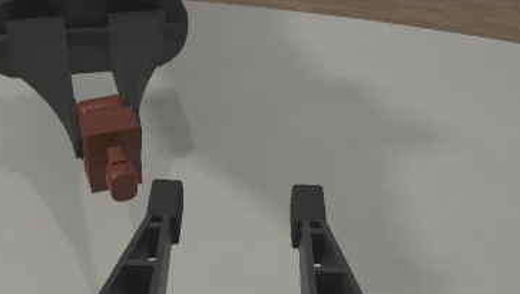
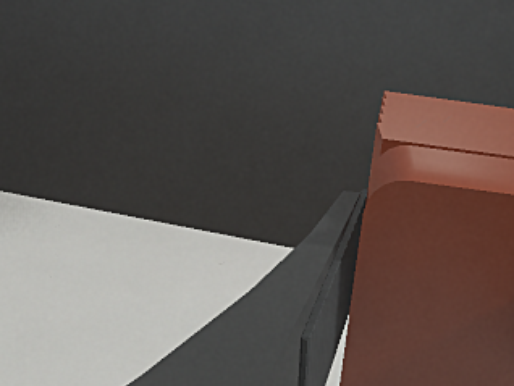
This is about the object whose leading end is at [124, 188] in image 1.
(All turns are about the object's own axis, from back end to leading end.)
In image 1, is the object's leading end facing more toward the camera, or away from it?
toward
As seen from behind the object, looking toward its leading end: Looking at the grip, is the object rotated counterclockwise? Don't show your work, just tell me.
no
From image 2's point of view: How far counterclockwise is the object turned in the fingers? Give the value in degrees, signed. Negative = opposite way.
-3
